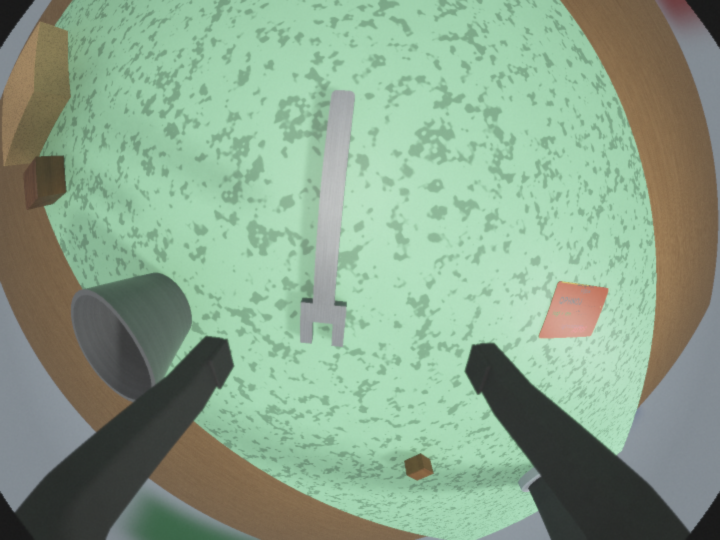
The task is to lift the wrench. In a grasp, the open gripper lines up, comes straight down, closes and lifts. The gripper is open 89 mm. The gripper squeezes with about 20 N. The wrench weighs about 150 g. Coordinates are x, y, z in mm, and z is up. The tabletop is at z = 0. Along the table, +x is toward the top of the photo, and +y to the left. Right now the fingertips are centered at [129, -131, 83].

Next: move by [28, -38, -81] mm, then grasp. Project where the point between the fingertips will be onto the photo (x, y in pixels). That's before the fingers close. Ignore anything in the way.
[413, 237]

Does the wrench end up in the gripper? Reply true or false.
false

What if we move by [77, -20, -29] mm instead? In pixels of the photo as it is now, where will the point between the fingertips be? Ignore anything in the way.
[400, 140]

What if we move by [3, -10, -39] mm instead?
[372, 306]

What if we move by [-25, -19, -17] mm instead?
[391, 379]

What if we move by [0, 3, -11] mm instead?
[343, 344]

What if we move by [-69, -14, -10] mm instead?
[378, 446]

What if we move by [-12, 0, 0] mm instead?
[350, 386]

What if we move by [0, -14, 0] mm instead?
[389, 360]

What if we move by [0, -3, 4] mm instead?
[359, 368]
